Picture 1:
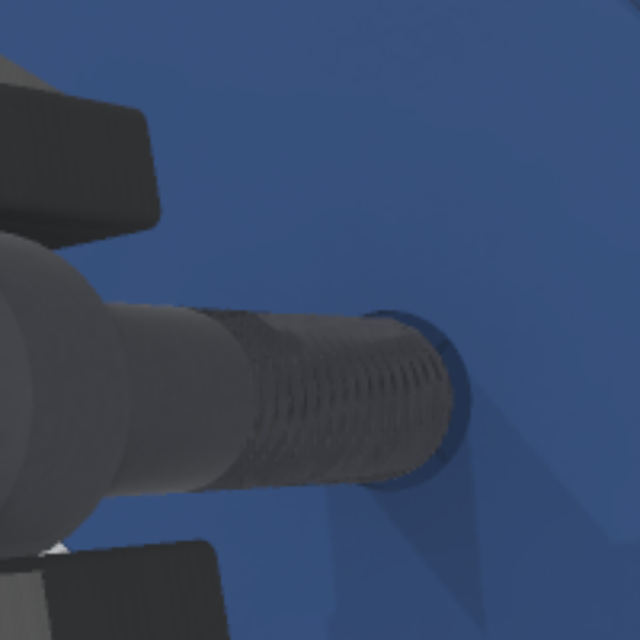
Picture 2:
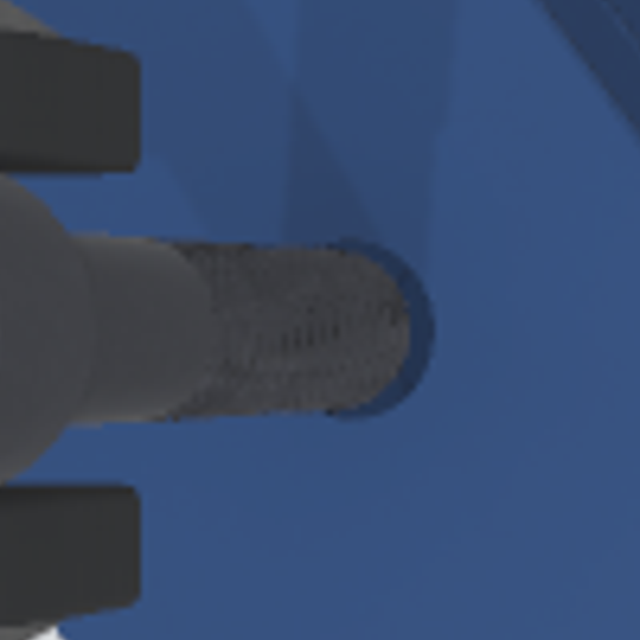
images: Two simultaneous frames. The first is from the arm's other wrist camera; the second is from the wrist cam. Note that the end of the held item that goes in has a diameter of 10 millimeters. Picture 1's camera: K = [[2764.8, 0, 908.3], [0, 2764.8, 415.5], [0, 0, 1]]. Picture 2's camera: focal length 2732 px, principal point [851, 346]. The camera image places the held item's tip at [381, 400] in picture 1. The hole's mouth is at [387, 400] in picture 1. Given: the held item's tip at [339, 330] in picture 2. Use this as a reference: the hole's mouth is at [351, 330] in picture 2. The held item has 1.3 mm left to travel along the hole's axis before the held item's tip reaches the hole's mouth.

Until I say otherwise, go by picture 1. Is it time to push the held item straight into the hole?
Yes. It's lined up and straight, so slide it straight in.

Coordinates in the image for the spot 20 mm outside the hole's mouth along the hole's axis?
[226, 399]

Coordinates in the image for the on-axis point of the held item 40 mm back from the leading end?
[5, 399]

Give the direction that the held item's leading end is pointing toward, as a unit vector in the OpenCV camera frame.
[0.25, 0.00, 0.97]

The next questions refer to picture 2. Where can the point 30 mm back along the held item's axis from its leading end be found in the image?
[82, 329]

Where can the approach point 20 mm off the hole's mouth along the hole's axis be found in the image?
[194, 330]

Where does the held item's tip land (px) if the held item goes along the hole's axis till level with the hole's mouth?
[348, 330]

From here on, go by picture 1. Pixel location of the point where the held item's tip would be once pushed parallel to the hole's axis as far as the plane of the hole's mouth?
[390, 400]
